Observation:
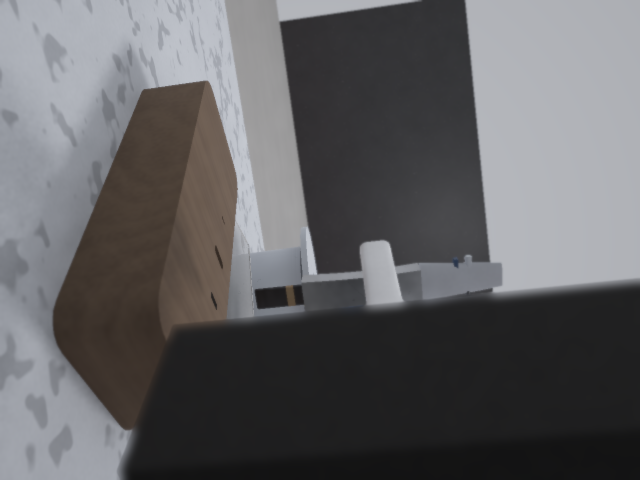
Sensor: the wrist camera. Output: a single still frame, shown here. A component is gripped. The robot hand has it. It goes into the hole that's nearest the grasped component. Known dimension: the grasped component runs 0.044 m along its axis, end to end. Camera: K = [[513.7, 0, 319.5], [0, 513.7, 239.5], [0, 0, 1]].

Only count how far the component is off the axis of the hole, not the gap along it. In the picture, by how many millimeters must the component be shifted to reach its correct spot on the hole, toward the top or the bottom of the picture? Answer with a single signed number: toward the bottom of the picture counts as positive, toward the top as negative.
-0.7 mm
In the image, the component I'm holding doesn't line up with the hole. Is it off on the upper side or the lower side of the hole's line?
lower
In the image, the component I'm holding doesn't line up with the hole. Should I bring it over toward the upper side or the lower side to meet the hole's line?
upper
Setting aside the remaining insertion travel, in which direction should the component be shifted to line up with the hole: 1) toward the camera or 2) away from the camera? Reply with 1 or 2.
2
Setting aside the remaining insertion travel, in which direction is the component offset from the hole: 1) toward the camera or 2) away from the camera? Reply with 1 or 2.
1
